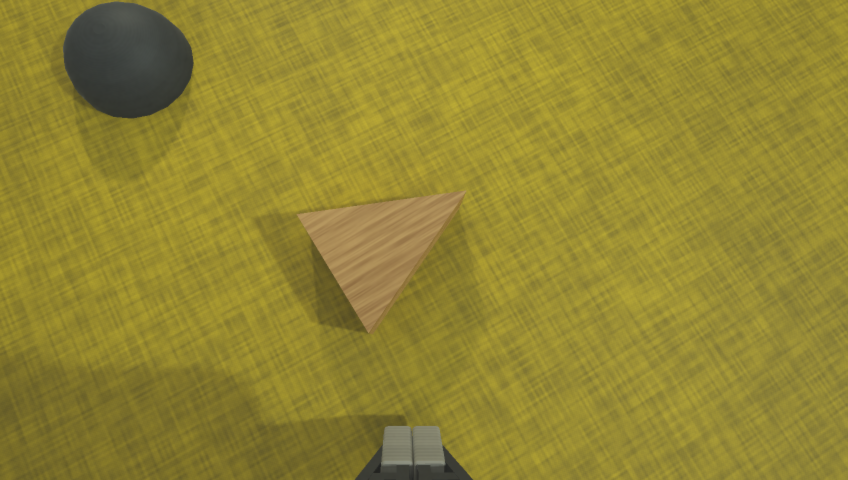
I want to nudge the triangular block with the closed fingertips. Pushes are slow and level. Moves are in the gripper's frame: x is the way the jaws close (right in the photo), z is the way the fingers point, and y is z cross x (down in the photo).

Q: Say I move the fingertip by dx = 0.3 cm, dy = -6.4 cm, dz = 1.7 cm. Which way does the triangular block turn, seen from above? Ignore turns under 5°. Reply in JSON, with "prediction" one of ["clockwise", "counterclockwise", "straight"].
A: {"prediction": "counterclockwise"}

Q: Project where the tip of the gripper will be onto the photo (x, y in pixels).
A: (421, 241)

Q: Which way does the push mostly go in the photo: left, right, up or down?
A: up

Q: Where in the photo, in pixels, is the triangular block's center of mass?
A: (379, 250)

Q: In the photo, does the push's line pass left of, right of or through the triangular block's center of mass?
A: Right of it

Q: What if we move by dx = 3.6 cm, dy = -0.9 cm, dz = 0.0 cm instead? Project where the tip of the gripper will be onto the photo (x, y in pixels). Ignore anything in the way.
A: (527, 419)
